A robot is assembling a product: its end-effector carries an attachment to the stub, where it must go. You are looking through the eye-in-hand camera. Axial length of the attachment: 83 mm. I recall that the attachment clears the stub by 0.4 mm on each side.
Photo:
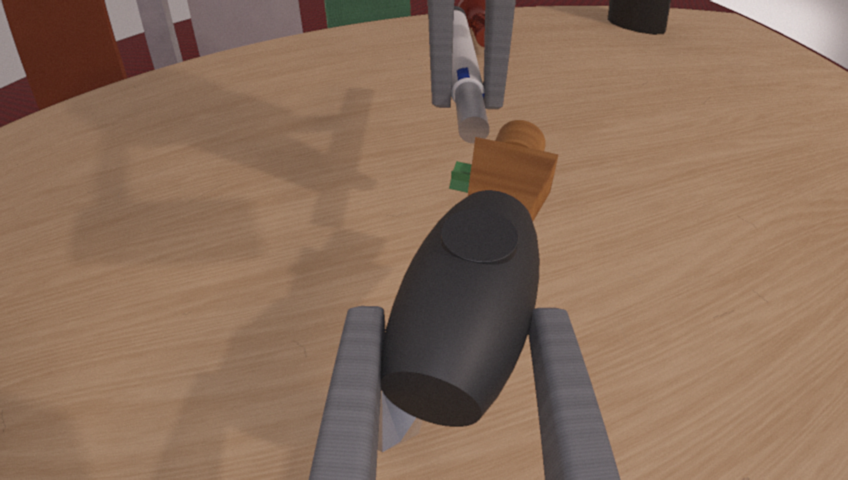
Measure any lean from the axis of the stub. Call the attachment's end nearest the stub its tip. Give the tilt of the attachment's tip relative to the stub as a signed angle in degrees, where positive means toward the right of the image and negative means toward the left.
+18°
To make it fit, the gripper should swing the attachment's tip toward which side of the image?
Left
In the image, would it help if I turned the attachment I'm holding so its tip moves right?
No
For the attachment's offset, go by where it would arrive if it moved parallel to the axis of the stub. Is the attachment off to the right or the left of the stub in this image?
The right
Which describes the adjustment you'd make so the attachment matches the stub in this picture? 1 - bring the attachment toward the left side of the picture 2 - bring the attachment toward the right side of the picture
1
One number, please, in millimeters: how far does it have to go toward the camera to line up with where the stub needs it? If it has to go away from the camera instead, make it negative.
+4.2 mm
